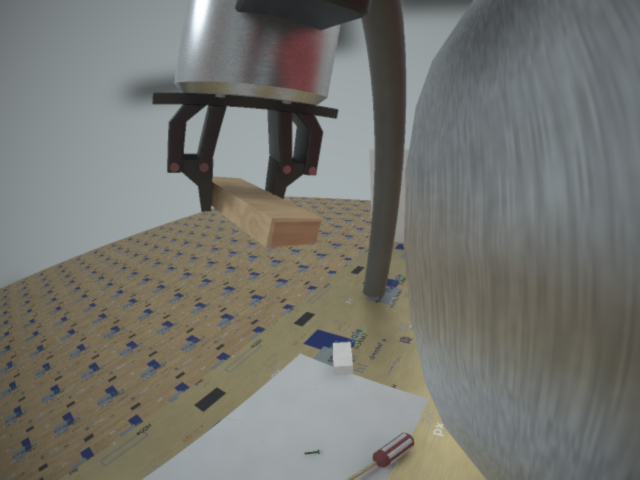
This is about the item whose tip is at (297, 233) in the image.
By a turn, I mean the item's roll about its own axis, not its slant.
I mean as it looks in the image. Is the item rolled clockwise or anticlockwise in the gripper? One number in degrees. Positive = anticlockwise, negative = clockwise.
-7
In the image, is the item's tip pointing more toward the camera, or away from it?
toward
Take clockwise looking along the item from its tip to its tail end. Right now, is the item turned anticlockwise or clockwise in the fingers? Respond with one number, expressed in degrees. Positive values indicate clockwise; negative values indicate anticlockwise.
7
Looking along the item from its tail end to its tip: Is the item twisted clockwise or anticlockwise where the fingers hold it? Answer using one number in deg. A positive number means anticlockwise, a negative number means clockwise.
7
